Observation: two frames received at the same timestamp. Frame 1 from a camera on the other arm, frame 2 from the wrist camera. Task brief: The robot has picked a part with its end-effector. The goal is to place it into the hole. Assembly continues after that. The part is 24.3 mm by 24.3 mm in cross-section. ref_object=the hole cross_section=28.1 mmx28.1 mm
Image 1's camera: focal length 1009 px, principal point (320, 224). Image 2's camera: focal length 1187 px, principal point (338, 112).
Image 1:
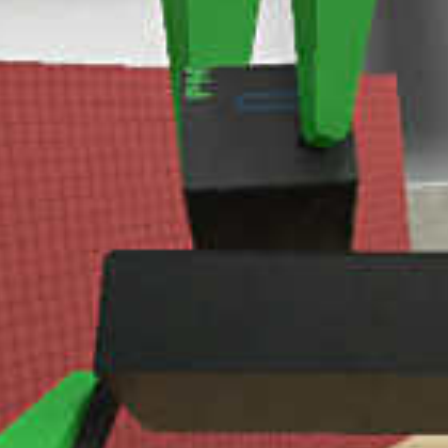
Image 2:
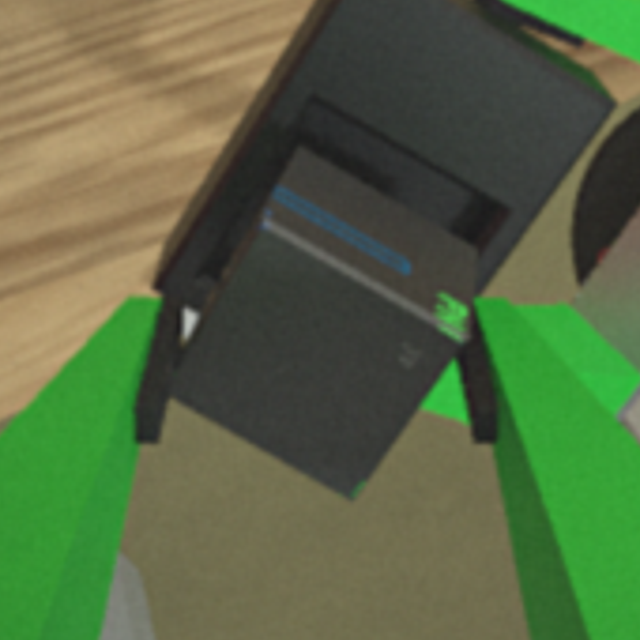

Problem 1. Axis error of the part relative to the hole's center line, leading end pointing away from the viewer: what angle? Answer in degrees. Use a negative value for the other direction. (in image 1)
-8
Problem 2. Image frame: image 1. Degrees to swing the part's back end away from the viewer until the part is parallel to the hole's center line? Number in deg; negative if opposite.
-8
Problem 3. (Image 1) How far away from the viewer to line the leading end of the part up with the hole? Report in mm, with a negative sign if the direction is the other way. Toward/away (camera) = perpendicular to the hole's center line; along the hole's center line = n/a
-2.0
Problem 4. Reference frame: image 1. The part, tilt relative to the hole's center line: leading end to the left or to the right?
right
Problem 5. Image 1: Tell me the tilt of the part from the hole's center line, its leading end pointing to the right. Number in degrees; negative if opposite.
5
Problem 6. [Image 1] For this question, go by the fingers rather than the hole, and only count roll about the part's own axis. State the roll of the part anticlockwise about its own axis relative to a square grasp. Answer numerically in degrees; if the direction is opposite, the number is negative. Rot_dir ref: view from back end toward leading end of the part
-29
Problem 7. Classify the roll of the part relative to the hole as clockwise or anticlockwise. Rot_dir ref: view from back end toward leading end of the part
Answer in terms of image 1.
anticlockwise
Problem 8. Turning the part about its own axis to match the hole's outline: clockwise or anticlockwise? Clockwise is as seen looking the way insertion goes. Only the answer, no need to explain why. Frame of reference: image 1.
clockwise
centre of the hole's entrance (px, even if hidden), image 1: (270, 294)
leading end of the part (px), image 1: (273, 231)
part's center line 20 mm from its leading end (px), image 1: (266, 120)
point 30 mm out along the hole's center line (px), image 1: (276, 107)
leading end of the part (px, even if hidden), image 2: (339, 274)
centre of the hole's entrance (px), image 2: (351, 246)
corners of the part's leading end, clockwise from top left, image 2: (301, 150), (471, 249), (374, 390), (213, 298)
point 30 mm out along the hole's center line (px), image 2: (358, 364)
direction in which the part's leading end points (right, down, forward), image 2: [0.15, -0.32, 0.94]
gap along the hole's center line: 10.3 mm
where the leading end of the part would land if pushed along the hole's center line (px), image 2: (337, 239)
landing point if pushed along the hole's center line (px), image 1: (271, 299)
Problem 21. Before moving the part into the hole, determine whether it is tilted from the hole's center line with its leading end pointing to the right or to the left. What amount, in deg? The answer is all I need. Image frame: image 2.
right, 9°
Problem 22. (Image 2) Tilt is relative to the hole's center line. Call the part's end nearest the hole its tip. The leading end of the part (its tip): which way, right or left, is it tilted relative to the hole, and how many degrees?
Right, 9°
